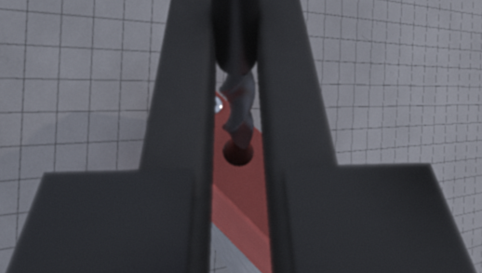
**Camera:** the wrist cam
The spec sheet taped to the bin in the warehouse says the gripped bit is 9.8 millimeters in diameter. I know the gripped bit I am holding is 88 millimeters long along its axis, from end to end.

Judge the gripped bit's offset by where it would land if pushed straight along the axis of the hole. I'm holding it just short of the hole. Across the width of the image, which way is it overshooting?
To the left.
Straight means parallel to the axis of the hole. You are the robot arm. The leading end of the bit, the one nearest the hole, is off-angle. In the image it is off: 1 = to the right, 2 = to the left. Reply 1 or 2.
1
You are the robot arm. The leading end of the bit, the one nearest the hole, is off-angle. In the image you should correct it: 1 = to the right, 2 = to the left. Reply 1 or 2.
2
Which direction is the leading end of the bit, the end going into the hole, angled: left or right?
right
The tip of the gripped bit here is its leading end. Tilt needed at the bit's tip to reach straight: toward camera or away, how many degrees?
Toward, 3°
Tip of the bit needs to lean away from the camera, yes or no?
No
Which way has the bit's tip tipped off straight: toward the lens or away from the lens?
Away from the lens, by 3°.
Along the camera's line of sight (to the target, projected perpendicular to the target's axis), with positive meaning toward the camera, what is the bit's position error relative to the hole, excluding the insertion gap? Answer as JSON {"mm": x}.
{"mm": -2.4}
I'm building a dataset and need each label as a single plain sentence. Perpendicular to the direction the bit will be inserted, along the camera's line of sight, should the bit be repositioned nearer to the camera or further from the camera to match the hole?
It should be repositioned nearer to the camera.
